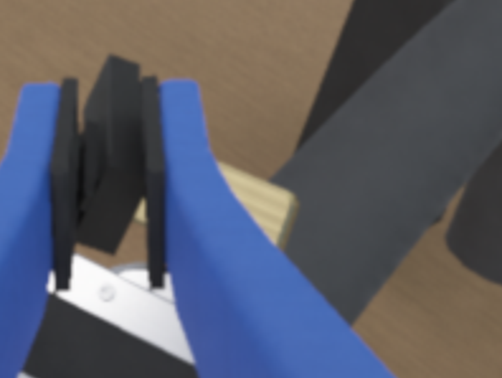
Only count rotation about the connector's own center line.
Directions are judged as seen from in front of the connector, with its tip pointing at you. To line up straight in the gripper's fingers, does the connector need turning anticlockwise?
No
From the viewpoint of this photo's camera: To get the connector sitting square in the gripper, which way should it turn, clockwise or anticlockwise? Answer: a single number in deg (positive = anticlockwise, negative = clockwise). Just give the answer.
24
